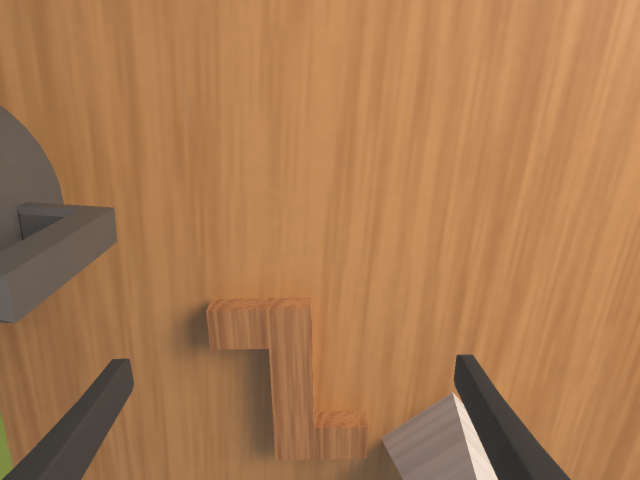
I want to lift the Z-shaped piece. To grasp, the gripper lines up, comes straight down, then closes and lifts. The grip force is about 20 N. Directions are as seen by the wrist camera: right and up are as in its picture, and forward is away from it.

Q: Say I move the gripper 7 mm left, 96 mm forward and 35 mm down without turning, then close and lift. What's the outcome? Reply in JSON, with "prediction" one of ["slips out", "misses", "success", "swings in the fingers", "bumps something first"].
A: {"prediction": "success"}

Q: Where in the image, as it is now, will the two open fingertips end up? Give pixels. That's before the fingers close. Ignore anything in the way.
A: (211, 386) and (368, 383)

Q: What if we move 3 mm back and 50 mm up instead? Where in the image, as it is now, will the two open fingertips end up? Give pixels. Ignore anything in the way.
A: (125, 124) and (459, 123)

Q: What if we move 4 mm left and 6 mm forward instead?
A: (126, 363) and (430, 360)
